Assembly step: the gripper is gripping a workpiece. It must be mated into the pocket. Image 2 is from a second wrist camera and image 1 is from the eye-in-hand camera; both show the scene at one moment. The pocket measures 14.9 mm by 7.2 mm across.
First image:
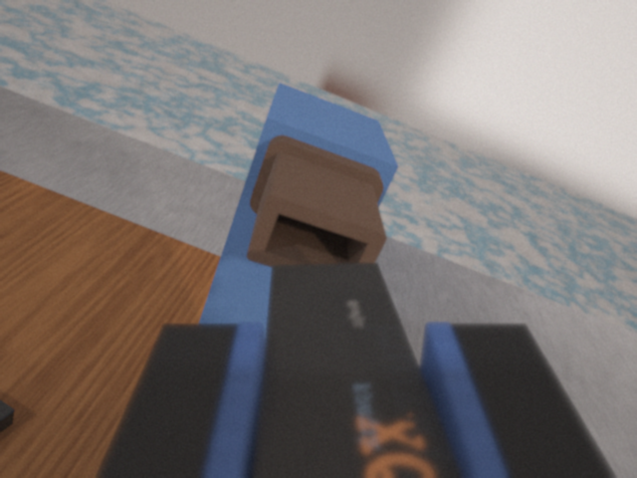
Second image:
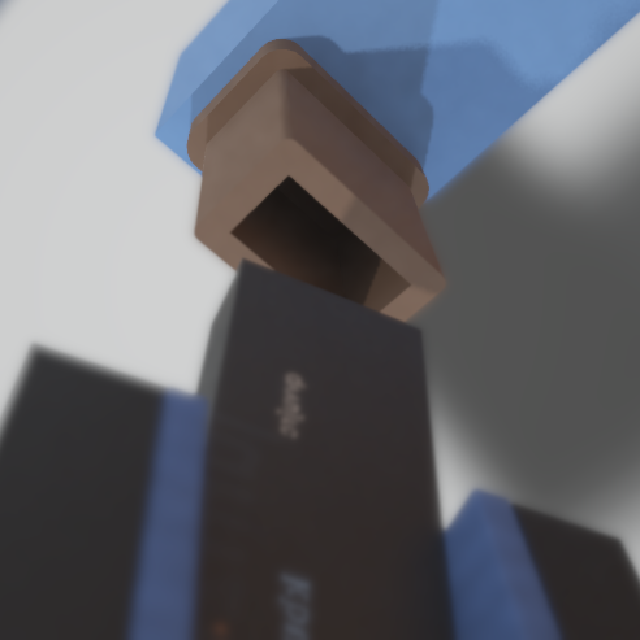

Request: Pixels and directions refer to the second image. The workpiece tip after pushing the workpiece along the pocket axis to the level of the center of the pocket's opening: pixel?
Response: (307,257)

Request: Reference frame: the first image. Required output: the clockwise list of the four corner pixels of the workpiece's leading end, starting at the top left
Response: (271,264), (376,261), (374,303), (273,306)

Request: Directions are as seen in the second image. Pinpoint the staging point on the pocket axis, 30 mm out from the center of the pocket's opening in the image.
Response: (356,503)

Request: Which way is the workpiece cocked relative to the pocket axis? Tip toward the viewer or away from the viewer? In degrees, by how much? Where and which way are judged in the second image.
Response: 4.1 deg toward

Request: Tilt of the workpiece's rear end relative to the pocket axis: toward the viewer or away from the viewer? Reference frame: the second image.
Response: away

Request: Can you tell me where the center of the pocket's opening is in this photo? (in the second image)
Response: (321,259)

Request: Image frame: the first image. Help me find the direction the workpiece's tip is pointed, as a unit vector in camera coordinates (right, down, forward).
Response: [-0.05, -0.37, 0.93]

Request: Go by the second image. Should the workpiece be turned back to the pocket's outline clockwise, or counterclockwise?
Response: clockwise

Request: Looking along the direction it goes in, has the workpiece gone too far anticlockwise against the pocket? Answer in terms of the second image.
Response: Yes

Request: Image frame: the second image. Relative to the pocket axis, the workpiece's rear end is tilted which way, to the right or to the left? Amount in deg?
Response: 5.8 deg left

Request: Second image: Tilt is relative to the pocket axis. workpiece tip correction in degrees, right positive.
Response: -5.8

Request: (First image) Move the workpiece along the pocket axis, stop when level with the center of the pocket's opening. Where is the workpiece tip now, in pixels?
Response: (323,245)

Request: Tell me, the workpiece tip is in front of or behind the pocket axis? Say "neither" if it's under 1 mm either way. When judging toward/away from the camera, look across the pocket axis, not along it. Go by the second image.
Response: neither

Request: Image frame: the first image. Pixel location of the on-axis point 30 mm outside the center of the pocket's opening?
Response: (315,387)

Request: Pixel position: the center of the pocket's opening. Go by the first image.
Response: (316,247)

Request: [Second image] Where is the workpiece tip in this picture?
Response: (315,323)

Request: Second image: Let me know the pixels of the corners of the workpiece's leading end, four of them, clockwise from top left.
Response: (242,255), (421,326), (381,386), (211,321)

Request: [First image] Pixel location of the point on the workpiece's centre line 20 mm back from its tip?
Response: (337,374)

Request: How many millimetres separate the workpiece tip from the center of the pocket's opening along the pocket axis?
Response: 11 mm

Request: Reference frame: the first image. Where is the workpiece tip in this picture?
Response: (324,284)

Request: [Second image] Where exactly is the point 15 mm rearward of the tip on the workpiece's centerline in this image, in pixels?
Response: (306,469)
